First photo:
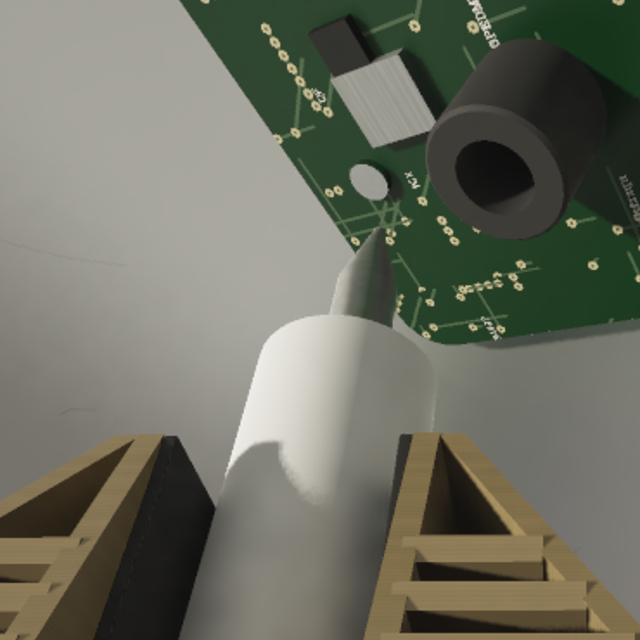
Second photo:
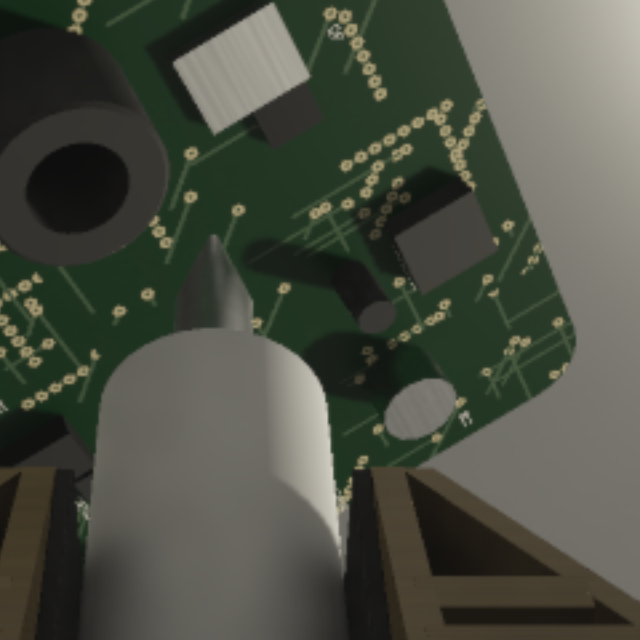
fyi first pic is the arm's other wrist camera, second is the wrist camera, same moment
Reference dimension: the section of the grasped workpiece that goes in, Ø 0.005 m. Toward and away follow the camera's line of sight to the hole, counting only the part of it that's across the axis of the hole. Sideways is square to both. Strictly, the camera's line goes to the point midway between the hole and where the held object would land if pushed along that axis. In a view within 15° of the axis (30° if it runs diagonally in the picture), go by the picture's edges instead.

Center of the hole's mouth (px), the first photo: [494, 179]
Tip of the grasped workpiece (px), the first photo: [379, 230]
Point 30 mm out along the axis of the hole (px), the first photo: [345, 415]
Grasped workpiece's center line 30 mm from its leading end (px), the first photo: [323, 511]
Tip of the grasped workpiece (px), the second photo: [213, 238]
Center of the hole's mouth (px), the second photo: [78, 189]
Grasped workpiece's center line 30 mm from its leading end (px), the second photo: [213, 578]
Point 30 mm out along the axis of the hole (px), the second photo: [206, 468]
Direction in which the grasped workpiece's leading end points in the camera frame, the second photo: [0.00, -0.58, 0.82]
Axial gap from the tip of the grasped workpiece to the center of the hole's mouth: 9.4 mm
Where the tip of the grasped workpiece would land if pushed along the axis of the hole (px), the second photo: [173, 168]
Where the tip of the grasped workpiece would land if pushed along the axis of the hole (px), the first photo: [422, 168]
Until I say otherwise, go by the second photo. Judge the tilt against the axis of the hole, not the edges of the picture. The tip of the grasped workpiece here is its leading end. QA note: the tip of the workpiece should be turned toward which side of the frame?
Left
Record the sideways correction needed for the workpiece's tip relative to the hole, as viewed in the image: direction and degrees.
Left, 17°
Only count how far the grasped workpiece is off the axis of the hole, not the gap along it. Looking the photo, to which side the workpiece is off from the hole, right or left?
Right
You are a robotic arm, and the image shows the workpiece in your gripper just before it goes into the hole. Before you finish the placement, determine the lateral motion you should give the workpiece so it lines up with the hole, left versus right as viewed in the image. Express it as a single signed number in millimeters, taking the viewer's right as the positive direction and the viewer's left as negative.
-6.8 mm
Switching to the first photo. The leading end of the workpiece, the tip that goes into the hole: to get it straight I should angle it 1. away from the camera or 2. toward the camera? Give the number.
2
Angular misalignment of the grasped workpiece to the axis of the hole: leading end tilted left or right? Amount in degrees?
Left, 15°
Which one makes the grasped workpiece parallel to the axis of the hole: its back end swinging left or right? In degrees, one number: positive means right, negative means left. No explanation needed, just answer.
-15
